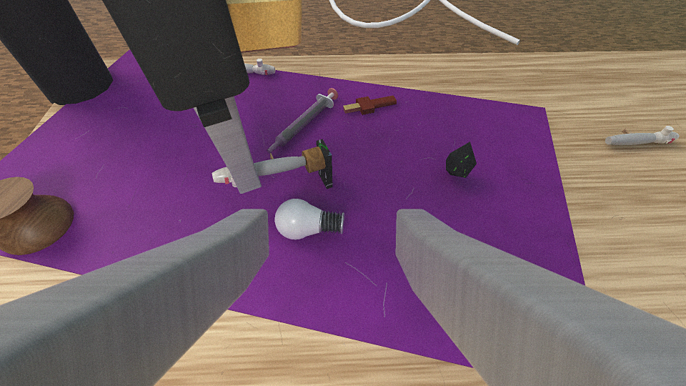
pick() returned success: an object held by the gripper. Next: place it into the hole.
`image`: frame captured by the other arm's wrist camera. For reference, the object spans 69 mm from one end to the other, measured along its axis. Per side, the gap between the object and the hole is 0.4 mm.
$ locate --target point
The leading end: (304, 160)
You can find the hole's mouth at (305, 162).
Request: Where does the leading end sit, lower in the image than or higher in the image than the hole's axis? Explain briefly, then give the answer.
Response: Leading end at (304, 160), hole at (305, 162)
Gap along the axis ≈ 1.0 mm
Pushed straight in, it lands at (305, 160)
Its miss has a component of 1.8 px up in the image
Scale that way ≈ 1.26 px/mm
Offset = 1.8 / 1.26 = 1.4 mm
Final answer: higher
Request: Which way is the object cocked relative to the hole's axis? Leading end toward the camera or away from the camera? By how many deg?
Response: away, 6 degrees
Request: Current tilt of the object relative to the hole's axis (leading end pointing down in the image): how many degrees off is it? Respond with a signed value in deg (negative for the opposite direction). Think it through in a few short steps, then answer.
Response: Leading end at (304, 160)
50 mm back along its center line: (240, 172)
If it were straight, that would be at (242, 179)
The difference has a component of 7.3 px up in the image
At about 1.35 px/mm, that's 7.3 / 1.35 = 5.4 mm
Its tail end leans asin(5.4 / 50) = 6° that way, so its leading end points down in the image
Final answer: +6
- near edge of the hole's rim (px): (306, 161)
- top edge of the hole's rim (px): (304, 157)
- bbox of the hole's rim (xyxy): [303, 157, 307, 167]
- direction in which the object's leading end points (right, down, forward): [0.91, -0.21, 0.37]
